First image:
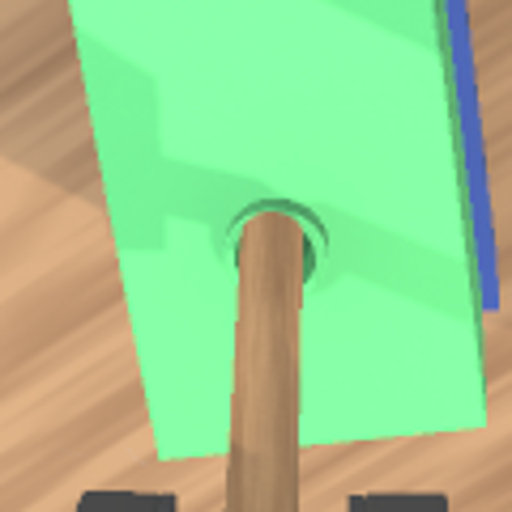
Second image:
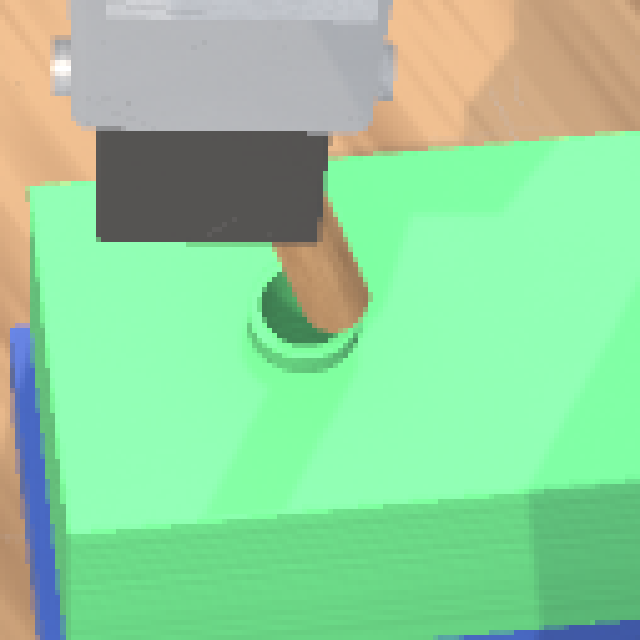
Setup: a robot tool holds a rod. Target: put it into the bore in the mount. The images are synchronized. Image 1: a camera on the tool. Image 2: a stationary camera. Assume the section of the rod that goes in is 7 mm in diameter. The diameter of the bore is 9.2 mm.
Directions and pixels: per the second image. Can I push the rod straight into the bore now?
Not yet. Tilt the rod's back end 13 degrees to the right and 3 degrees away from the viewer, pivoting on its tip. Move the rod 3 mm to the left. Then slide it straight in.
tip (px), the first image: (272, 236)
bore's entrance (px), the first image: (274, 258)
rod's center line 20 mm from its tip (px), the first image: (267, 350)
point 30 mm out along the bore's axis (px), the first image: (253, 379)
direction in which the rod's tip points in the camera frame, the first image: [-0.04, -0.64, 0.77]
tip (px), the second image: (335, 300)
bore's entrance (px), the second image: (305, 305)
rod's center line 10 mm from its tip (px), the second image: (317, 259)
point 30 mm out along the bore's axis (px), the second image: (318, 166)
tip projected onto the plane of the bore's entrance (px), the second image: (335, 304)
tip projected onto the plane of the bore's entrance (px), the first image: (272, 233)
